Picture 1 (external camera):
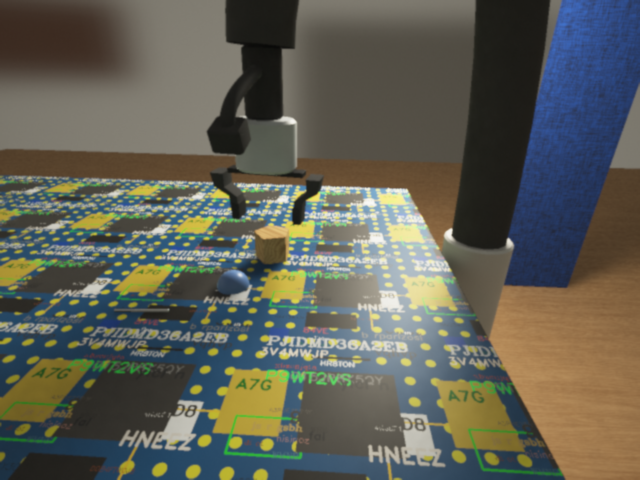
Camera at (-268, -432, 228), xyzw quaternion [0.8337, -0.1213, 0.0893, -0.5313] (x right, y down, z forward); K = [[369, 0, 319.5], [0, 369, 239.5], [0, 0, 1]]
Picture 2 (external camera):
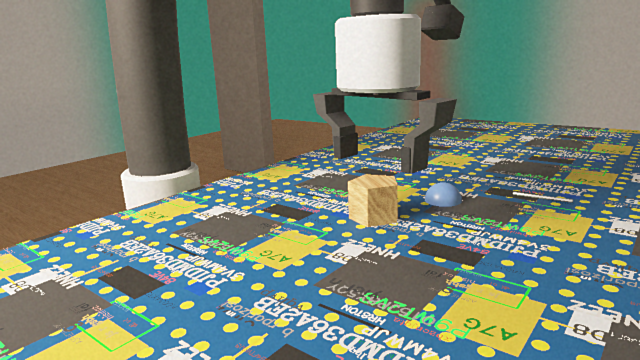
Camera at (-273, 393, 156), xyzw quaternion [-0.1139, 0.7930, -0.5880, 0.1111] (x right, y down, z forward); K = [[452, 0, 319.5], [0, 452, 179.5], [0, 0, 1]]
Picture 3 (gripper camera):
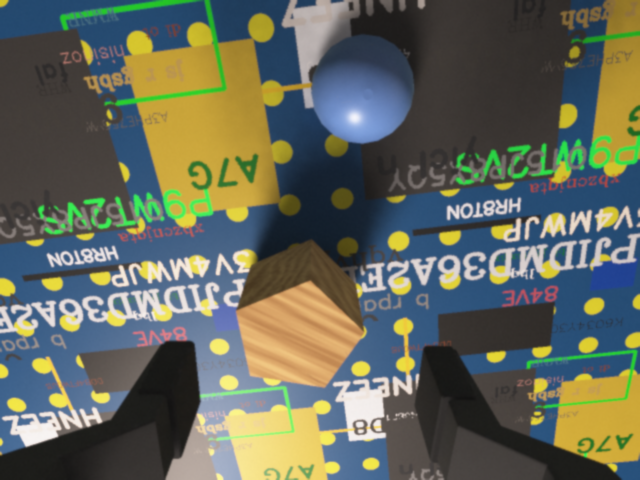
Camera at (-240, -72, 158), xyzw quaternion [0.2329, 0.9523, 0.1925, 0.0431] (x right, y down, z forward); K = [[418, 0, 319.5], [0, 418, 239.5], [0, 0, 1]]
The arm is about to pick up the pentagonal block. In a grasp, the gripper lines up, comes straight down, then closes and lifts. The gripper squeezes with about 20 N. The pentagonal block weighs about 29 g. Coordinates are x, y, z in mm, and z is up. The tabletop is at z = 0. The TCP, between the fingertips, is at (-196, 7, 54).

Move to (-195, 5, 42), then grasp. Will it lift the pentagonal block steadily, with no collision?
No.

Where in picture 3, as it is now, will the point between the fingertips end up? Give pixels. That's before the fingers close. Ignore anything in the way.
(302, 349)

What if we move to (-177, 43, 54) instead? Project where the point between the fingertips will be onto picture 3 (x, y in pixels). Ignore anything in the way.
(309, 467)

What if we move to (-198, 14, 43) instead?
(324, 365)
